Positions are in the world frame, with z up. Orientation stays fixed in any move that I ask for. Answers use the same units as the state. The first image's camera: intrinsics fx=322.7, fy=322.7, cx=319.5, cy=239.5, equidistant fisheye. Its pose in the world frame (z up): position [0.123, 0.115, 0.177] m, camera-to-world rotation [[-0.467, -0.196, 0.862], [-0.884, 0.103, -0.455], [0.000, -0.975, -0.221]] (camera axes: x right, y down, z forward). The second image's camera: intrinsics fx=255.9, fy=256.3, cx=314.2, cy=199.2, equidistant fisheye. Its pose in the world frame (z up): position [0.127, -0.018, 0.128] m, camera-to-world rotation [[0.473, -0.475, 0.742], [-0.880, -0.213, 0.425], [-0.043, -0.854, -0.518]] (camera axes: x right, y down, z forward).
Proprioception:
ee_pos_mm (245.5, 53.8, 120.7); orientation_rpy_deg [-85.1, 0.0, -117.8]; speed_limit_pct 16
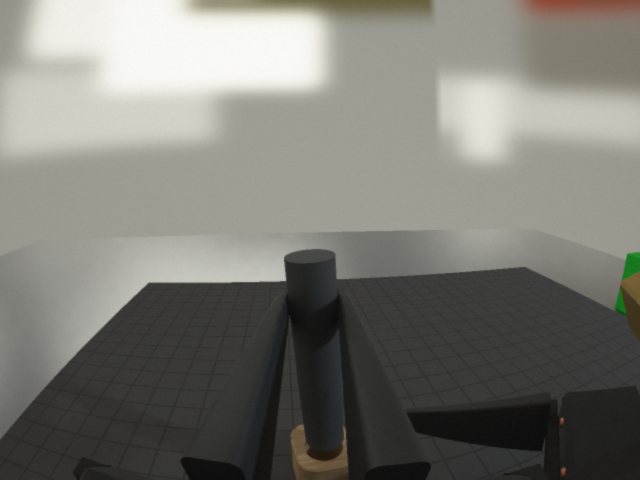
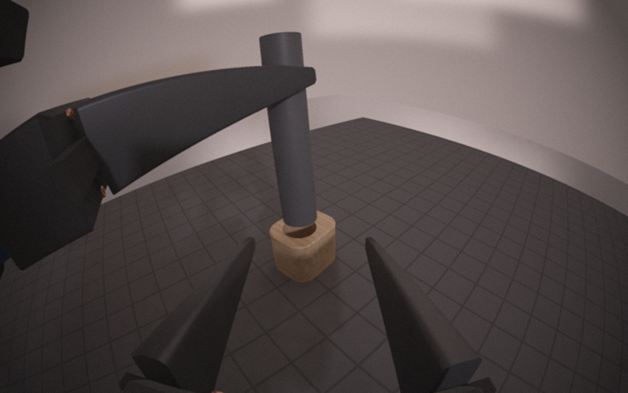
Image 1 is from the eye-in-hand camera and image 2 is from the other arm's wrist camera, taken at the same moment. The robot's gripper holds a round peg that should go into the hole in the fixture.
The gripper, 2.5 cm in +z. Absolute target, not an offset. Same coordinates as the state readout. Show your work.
Now at (245.5, 53.8, 120.7)
Move by (0.0, 0.0, 25.0)
x: 245.5 + 0.0 = 245.5
y: 53.8 + 0.0 = 53.8
z: 120.7 + 25.0 = 145.7
So: (245.5, 53.8, 145.7)

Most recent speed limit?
16%

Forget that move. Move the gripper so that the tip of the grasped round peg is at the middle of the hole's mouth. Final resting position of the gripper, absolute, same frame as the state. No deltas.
(245.1, 54.6, 113.2)
